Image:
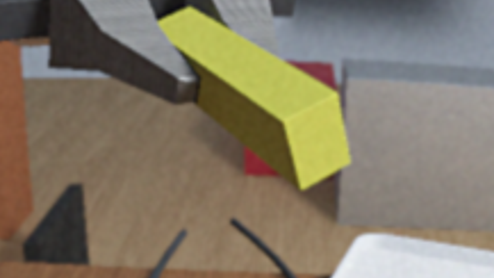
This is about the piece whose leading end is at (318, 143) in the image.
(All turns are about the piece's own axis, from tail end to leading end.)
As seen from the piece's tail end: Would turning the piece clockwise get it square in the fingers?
no
